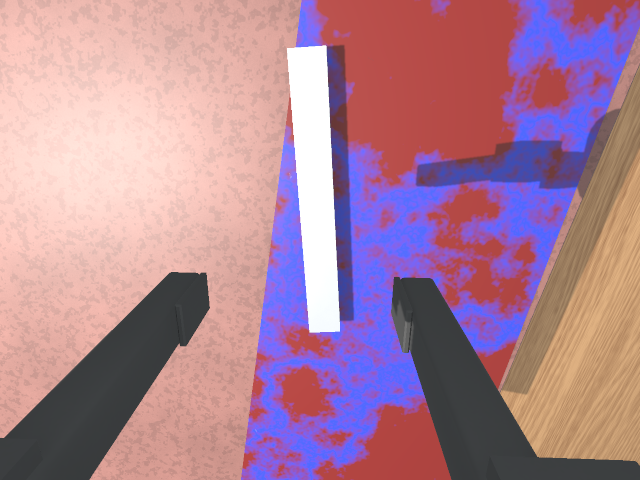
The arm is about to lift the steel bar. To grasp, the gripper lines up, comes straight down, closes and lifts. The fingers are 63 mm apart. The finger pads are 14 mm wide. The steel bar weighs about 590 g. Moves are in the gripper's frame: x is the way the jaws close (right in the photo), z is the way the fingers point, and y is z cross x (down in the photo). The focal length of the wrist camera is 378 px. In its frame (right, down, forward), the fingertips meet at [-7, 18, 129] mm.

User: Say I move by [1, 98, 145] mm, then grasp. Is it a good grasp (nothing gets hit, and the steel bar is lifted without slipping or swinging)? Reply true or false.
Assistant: false
